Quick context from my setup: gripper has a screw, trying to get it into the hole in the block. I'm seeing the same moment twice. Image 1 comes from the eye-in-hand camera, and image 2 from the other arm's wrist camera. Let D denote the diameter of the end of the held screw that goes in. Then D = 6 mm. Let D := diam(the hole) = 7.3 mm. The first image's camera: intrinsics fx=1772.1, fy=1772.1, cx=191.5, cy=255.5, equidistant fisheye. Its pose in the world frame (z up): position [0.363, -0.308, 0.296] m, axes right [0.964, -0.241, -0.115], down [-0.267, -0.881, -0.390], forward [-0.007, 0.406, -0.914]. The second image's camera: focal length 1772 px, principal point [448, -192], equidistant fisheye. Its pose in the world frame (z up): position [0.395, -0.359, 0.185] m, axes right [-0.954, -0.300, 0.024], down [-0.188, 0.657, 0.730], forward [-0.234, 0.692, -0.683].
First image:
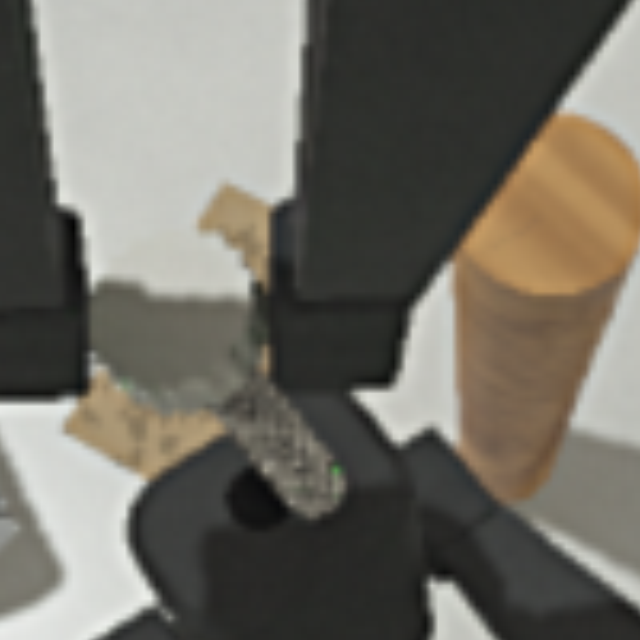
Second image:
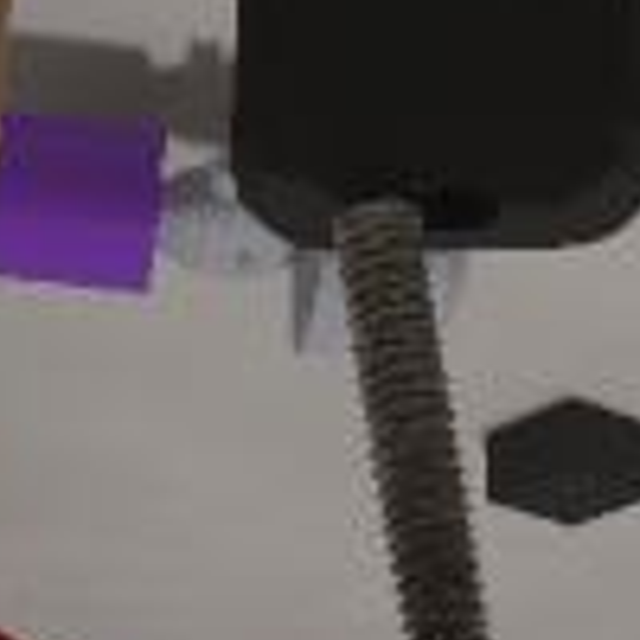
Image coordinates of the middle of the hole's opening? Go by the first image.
[261, 496]

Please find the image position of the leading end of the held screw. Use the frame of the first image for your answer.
[316, 488]

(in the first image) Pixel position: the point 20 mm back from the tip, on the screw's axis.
[254, 413]

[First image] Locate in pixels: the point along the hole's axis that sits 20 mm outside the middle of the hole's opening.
[231, 416]

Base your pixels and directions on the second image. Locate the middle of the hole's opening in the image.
[449, 211]

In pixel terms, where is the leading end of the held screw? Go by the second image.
[374, 215]

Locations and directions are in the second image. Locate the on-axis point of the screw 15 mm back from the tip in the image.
[412, 434]

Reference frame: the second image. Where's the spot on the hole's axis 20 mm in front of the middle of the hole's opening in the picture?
[454, 497]

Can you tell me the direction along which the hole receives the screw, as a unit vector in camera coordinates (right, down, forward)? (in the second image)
[-0.01, -0.81, 0.59]

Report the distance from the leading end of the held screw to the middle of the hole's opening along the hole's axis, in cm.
0.15 cm

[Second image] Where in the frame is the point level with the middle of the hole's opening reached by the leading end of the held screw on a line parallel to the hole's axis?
[374, 194]

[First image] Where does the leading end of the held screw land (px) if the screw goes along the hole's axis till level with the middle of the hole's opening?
[318, 494]

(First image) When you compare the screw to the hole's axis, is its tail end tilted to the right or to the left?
left

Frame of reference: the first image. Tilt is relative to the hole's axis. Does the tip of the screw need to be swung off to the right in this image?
No.

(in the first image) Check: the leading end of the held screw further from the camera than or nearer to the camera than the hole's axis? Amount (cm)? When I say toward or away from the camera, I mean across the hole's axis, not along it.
nearer, 0.17 cm

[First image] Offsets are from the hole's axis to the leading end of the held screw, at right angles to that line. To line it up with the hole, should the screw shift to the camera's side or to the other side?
the other side

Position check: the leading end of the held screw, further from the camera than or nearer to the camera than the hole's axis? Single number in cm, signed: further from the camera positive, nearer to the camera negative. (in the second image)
-0.30

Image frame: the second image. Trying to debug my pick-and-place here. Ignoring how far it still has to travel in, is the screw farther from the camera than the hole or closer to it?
Closer
